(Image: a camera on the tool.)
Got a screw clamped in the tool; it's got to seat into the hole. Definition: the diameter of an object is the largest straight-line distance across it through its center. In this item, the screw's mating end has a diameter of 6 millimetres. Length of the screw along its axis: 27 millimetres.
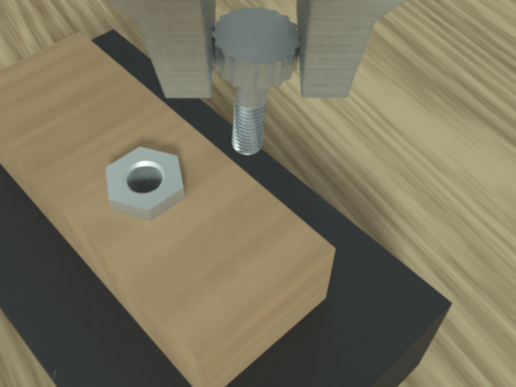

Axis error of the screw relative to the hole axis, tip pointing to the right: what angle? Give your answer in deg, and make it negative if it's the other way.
-3
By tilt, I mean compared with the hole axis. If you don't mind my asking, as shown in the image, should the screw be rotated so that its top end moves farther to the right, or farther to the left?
Its top end should move 3° farther to the left.
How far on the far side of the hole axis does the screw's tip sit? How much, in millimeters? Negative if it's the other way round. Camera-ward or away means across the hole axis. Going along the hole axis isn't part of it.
5.5
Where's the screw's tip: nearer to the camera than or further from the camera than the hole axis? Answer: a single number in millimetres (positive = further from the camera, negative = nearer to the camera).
5.5
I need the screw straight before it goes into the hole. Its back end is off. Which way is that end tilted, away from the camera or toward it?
Toward the camera.
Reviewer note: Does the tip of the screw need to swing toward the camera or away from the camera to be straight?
The tip needs to swing 2° toward the camera.
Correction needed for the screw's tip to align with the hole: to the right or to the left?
Left
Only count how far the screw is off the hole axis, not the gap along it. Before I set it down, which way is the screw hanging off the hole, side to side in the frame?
Right
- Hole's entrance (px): [144, 177]
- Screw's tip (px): [246, 143]
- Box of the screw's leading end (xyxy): [232, 132, 261, 155]
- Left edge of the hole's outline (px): [126, 178]
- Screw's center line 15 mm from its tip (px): [251, 88]
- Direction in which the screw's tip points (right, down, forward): [-0.07, 0.60, 0.80]
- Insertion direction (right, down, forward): [-0.01, 0.63, 0.78]
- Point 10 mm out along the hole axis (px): [136, 140]
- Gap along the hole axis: 0.3 mm
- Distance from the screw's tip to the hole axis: 20.8 mm
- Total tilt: 4°
